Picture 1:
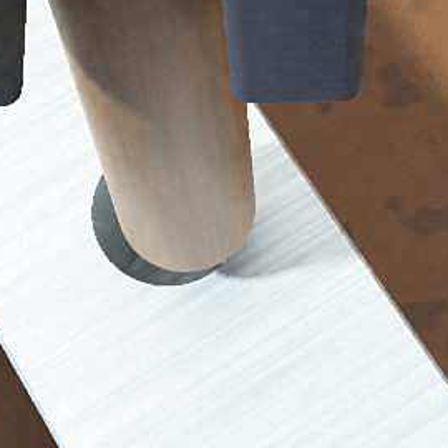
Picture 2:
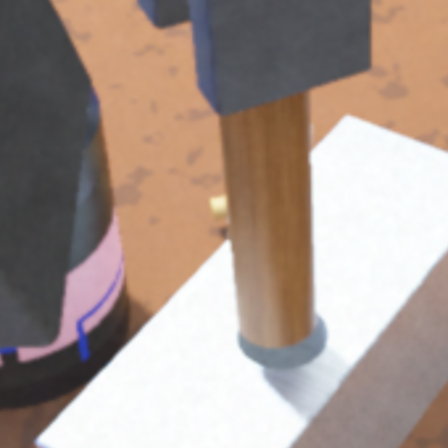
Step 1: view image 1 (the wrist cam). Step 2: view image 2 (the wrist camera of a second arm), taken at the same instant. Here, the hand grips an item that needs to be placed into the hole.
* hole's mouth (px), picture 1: (168, 210)
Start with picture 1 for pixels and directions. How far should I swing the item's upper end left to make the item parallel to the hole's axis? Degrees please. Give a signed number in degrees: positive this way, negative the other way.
0
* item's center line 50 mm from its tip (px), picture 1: (149, 22)
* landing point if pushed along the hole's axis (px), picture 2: (278, 347)
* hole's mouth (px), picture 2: (282, 334)
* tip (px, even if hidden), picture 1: (187, 210)
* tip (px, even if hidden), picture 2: (277, 325)
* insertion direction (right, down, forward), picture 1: [0.09, 0.45, 0.89]
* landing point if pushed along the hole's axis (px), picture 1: (190, 227)
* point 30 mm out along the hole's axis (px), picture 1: (145, 113)
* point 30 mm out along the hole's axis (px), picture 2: (276, 219)
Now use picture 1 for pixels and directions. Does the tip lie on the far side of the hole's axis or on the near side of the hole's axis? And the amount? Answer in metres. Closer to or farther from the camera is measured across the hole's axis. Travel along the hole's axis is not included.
near side, 0.0026 m
